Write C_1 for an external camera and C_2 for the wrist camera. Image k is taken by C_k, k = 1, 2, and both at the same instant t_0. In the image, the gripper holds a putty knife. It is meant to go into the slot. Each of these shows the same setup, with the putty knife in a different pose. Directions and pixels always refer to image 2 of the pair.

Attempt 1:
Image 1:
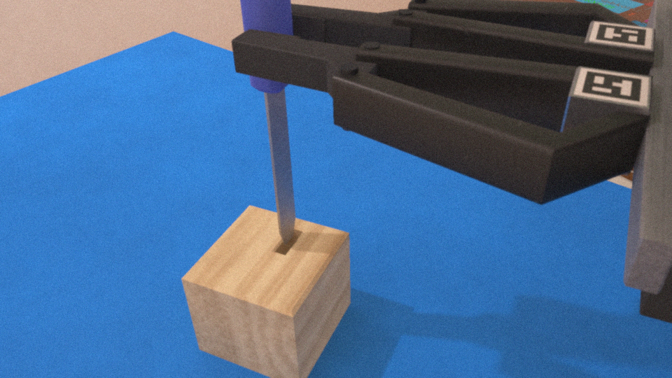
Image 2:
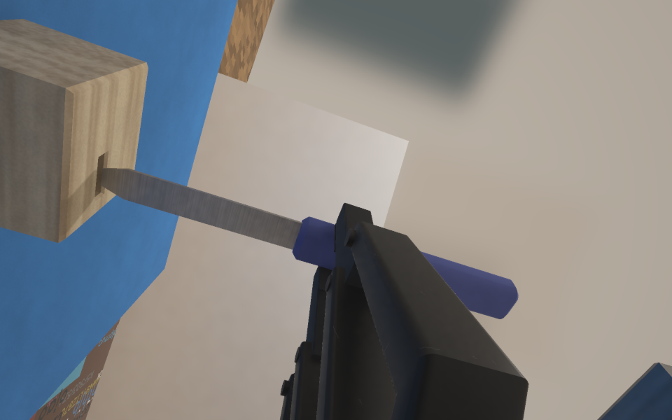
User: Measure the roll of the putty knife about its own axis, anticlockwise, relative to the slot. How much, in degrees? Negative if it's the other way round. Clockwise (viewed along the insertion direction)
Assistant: 0
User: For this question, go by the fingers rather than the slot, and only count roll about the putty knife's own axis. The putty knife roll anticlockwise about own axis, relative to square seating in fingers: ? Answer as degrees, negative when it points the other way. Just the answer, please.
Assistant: 0
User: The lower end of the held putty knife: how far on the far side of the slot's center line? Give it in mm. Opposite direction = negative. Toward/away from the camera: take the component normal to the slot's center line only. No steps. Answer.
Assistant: 0
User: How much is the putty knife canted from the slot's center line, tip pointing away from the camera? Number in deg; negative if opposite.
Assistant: 0
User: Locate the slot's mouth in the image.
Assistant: (101, 176)
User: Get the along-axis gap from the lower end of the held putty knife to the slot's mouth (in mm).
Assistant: 0 mm

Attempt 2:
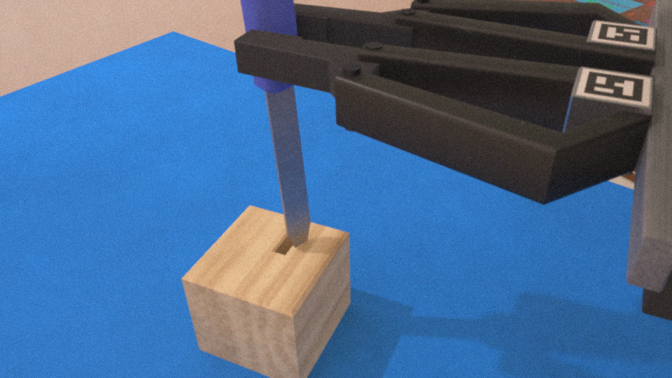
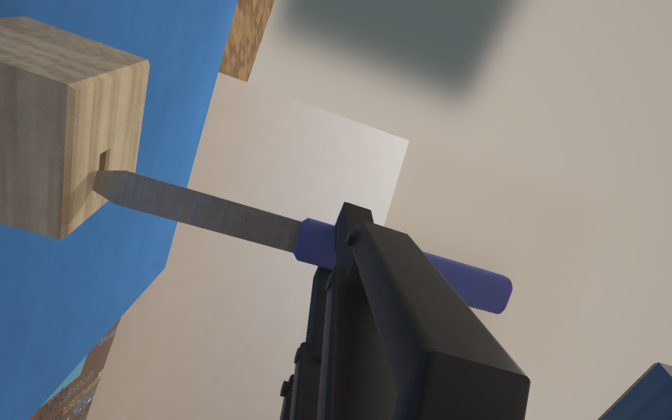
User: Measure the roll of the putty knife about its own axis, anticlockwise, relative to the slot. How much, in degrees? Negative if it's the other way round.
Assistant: -21
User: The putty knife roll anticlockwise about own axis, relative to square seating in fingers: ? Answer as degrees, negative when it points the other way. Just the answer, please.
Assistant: -21
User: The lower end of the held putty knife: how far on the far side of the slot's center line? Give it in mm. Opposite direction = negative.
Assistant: -5
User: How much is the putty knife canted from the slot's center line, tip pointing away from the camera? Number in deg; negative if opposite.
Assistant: -3
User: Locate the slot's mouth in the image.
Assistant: (103, 173)
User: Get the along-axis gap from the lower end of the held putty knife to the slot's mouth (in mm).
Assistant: 0 mm

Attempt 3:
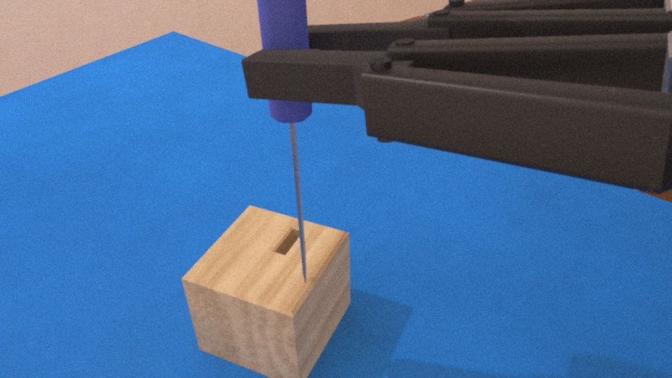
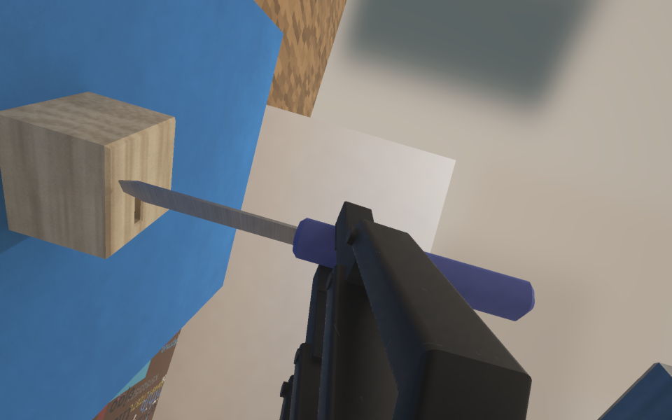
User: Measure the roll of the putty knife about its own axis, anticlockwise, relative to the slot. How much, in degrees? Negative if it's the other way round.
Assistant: 27
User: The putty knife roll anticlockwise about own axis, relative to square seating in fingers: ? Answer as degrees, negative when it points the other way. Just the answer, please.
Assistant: 28
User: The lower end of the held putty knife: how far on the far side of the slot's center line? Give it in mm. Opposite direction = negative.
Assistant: -25
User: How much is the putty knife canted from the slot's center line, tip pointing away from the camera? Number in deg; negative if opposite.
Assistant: 1
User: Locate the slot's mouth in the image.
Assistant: (139, 207)
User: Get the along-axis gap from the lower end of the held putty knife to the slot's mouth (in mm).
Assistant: 3 mm
